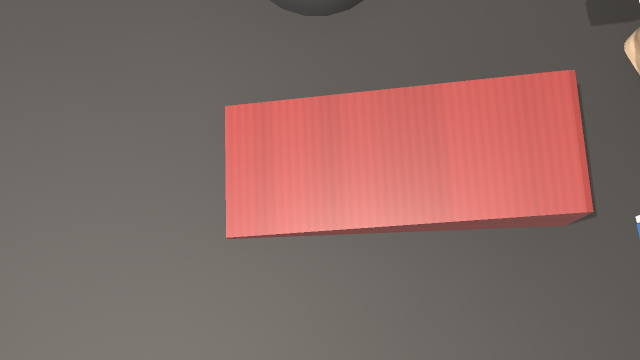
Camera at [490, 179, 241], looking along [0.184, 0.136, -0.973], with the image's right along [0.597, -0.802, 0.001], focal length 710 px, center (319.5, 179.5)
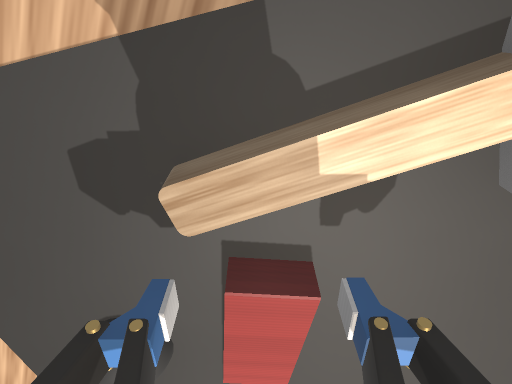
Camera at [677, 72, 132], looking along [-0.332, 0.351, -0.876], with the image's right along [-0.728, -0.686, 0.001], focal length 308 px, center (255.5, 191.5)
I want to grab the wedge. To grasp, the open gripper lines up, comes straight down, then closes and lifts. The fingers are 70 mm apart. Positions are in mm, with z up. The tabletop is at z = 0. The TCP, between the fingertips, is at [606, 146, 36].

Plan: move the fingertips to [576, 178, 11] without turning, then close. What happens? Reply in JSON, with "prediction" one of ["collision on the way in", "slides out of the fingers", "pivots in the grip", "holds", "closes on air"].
{"prediction": "holds"}
